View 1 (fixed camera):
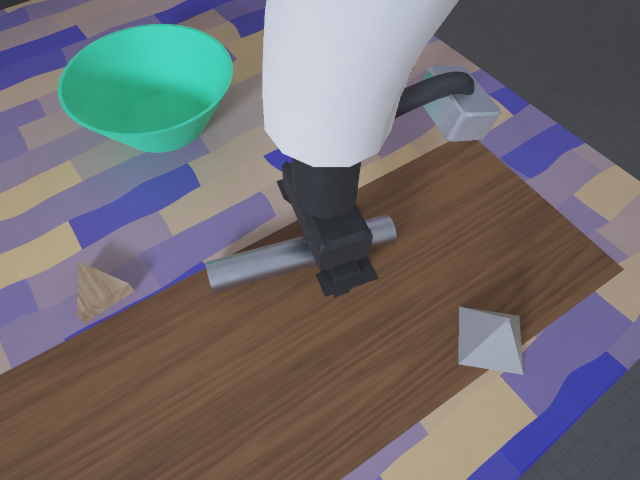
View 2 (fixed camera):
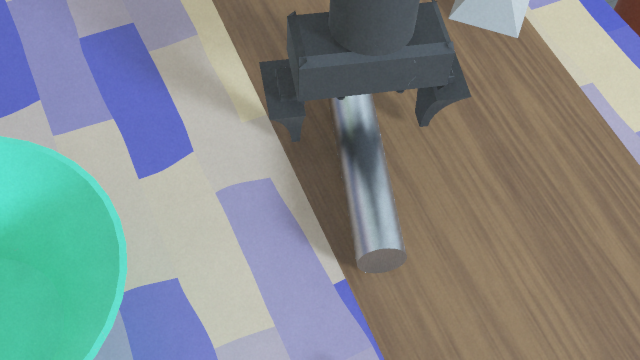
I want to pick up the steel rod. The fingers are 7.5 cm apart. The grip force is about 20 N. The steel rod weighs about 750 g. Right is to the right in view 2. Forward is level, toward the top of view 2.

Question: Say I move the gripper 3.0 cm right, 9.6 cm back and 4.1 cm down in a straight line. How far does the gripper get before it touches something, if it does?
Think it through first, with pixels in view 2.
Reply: Path of the gripper's tip: (358, 126) to (407, 297)
Height above the table: 0.7 cm to -3.4 cm
After 1.9 cm, a finger hits the table at (434, 154).
Answer: About 1.9 cm
